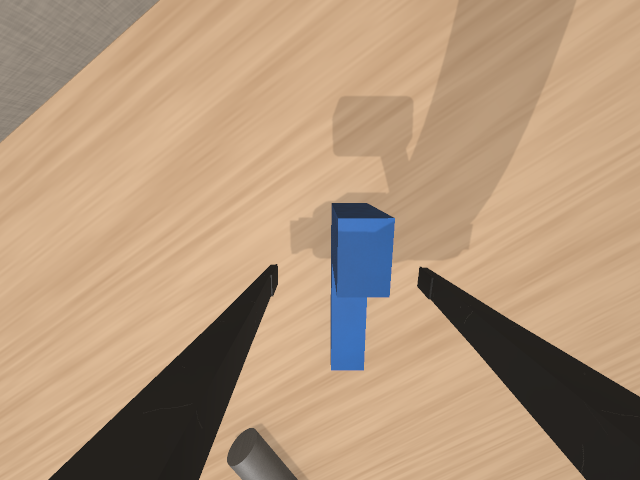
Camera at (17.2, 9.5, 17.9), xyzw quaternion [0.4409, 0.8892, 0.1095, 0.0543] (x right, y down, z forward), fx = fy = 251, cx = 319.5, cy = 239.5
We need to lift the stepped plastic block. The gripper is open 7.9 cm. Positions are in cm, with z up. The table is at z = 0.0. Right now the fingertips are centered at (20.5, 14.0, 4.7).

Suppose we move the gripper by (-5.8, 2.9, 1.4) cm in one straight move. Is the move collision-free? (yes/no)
no
